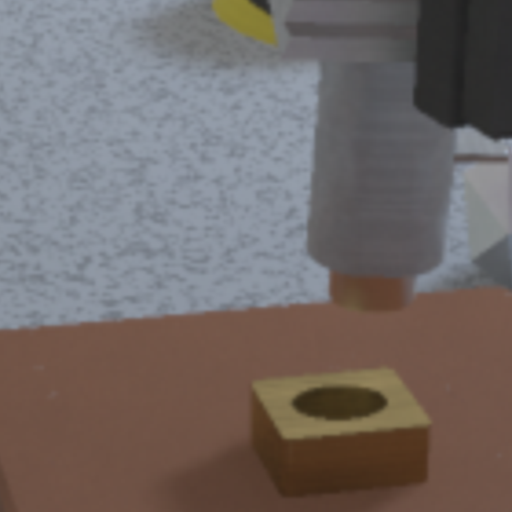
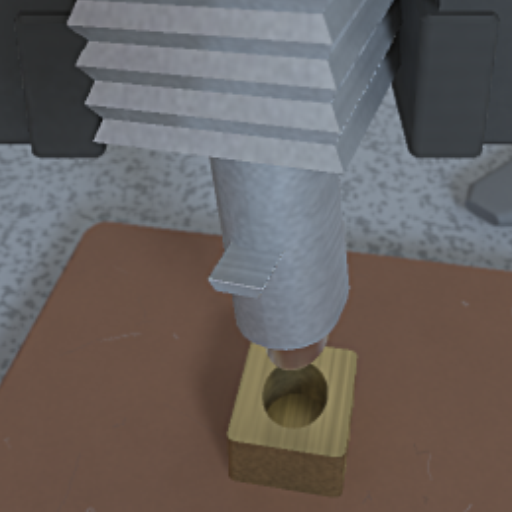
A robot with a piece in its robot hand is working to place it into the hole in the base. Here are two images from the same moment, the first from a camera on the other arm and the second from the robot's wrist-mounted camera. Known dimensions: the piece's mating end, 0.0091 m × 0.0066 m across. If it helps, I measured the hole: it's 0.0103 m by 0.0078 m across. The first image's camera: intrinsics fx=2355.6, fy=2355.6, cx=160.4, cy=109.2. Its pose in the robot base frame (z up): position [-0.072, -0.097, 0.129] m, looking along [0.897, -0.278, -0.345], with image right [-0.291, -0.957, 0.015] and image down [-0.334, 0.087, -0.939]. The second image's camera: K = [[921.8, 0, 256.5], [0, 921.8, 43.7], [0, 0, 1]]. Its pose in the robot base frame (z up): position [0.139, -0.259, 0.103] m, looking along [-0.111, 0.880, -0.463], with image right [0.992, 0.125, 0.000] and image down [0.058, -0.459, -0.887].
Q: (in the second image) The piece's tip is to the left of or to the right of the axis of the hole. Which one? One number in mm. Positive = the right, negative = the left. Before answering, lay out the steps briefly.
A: Tip at (298, 341), hole at (295, 393)
Gap along the axis ≈ 11.5 mm
Pushed straight in, it lands at (296, 414)
Its miss has a component of 1.3 px to the right
Scale that way ≈ 8.49 px/mm
Offset = 1.3 / 8.49 = 0.2 mm
Final answer: +0.2
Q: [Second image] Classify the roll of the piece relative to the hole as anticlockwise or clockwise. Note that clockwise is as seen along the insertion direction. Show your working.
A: Across its tip, its midline runs from (272, 335) to (324, 346)
Matched to the hole, that would run from (270, 339) to (325, 342)
So it's rolled about 11° clockwise
Final answer: clockwise
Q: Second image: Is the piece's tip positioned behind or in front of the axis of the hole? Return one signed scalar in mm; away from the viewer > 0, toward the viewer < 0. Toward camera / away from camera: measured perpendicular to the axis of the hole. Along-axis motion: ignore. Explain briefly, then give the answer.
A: The second image: tip at (298, 341), hole at (295, 393)
The first image: tip at (370, 297), hole at (339, 402)
Let g be the gap along the axis, d the offset away from the second image's camera, and s the offset to the right in the second image
s ≈ 0.2 mm
In the second image it looks 5.4 mm out along the axis: 0.67 g + 0.75 d = 5.4
In the first image it looks 11.0 mm out along the axis: 0.89 g - 0.2 d + 0.41 s = 11.0
Solving: g = 11.6 mm, d = -3.1 mm
Final answer: -3.1
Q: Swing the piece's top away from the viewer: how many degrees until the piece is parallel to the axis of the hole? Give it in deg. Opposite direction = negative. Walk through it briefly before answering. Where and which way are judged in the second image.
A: Tip at (298, 341)
30 mm back along its center line: (268, 108)
If it were straight, that would be at (304, 109)
The difference has a component of 2.4 px away from the viewer
At about 5.47 px/mm, that's 2.4 / 5.47 = 0.4 mm
Its top leans asin(0.4 / 30) = 1° that way, so its tip points toward the viewer
Final answer: -1
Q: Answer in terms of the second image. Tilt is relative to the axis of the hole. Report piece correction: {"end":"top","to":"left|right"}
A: {"end":"top","to":"right"}
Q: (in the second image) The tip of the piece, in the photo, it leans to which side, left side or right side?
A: right
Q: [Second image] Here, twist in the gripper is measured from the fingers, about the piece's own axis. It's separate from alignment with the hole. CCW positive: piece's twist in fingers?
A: -22°
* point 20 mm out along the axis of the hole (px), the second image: (298, 263)
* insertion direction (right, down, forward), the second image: [0.00, 0.89, 0.46]
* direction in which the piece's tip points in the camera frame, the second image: [0.12, 0.89, 0.44]
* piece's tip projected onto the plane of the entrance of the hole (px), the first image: (365, 397)
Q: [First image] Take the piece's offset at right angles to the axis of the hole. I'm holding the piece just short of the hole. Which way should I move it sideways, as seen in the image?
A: Left.
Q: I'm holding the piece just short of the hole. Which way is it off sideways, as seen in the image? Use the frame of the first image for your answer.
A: Right.
